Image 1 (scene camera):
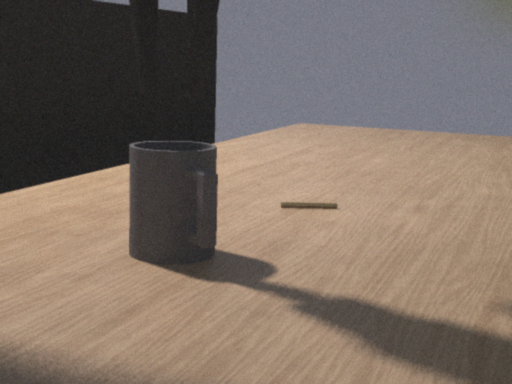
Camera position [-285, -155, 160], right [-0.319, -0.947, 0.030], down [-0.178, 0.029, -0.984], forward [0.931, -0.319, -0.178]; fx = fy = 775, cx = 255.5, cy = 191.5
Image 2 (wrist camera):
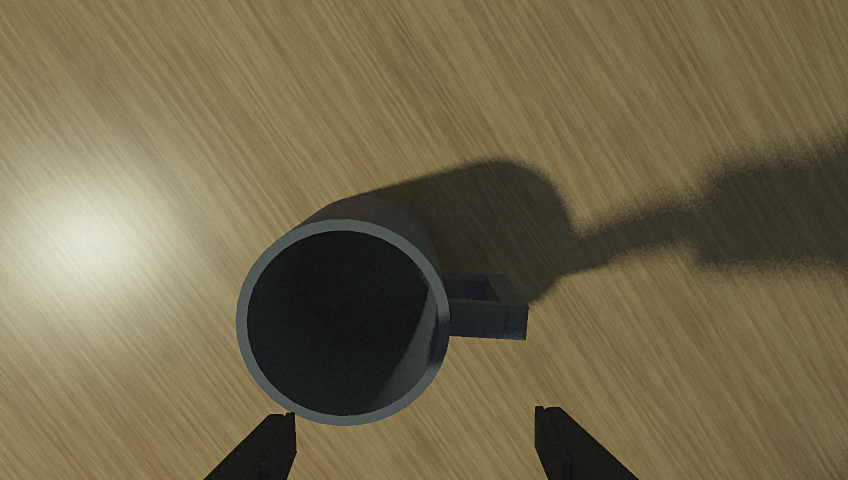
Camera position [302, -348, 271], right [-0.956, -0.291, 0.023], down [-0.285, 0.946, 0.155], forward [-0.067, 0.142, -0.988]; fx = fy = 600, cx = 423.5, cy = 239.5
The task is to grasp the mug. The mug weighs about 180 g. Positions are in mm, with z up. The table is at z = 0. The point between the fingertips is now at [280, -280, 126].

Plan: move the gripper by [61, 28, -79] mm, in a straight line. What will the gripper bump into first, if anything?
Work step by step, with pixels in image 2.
Path of the gripper's tip: [415, 429] to [241, 357]
Height above the table: 126 mm to 47 mm
After 53 mm, a finger hits the mug at [404, 398].
Answer: The mug
